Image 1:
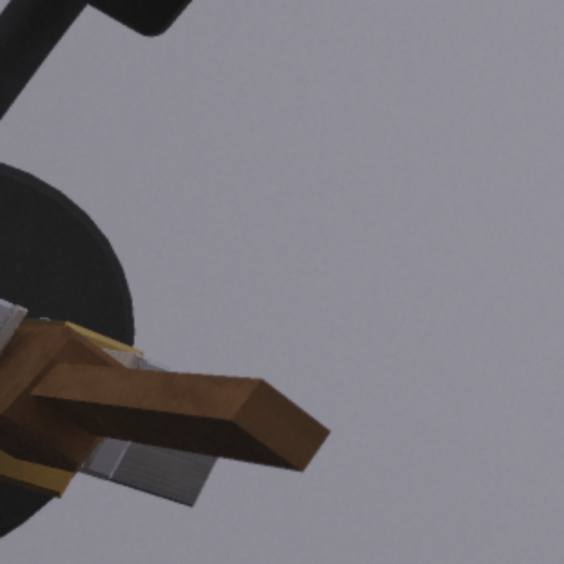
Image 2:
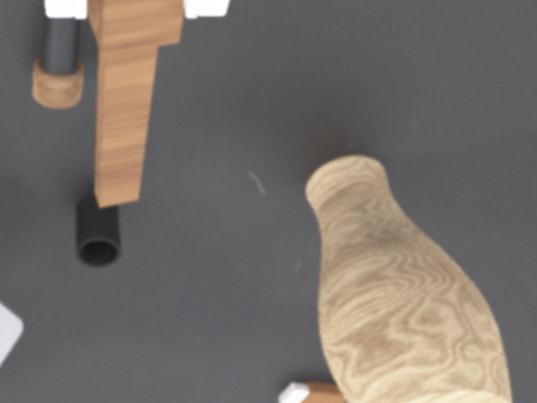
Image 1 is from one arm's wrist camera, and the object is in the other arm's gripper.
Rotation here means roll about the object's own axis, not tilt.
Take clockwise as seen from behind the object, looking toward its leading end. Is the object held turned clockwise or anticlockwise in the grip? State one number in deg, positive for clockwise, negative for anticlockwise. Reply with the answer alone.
-13
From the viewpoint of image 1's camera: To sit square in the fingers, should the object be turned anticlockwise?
Yes
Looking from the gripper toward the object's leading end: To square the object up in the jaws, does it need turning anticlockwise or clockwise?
Clockwise
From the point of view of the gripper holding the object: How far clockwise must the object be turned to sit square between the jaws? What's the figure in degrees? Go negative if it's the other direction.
13
